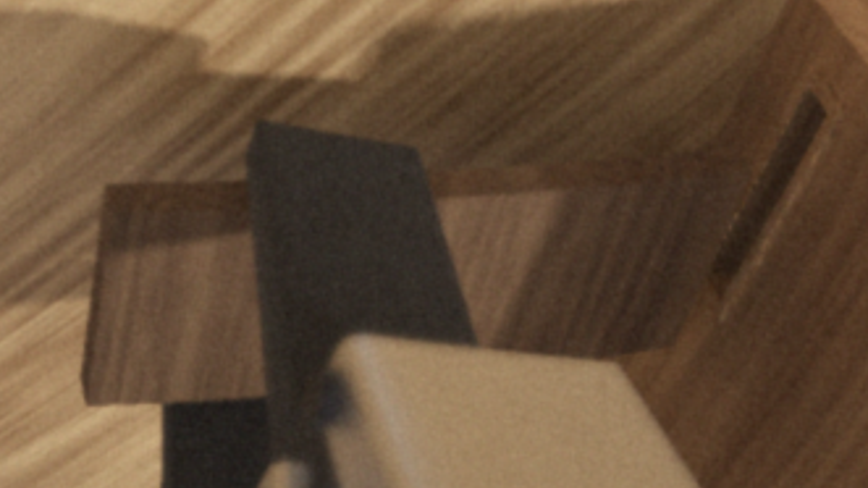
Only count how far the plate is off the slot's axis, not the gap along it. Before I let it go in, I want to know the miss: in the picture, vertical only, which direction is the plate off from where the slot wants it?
Down
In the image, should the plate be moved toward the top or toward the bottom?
Top
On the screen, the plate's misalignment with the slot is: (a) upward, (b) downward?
(b) downward
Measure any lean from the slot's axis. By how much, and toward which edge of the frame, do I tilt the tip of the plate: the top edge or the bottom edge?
11° toward the bottom edge
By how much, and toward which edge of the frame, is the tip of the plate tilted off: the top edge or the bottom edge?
11° toward the top edge
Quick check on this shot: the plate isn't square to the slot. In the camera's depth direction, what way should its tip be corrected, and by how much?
Toward the camera, 3°
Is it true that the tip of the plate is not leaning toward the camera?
Yes
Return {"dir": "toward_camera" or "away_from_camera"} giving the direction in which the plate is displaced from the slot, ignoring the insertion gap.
{"dir": "away_from_camera"}
